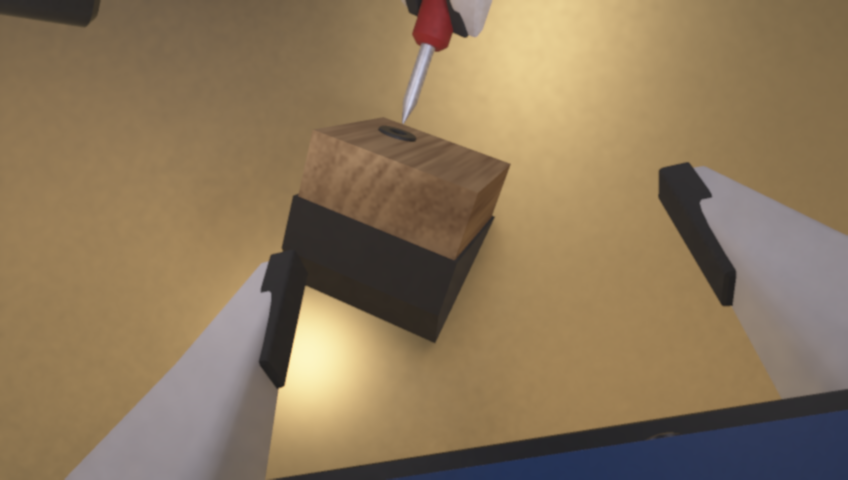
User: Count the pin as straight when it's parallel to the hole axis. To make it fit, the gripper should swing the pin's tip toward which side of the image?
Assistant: Right

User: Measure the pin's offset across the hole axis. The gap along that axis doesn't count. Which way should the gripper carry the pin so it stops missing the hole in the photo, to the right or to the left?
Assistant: It should carry it to the left.

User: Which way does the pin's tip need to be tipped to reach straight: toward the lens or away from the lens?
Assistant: Away from the lens, by 16°.

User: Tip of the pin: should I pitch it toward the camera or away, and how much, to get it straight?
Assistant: Away, 16°
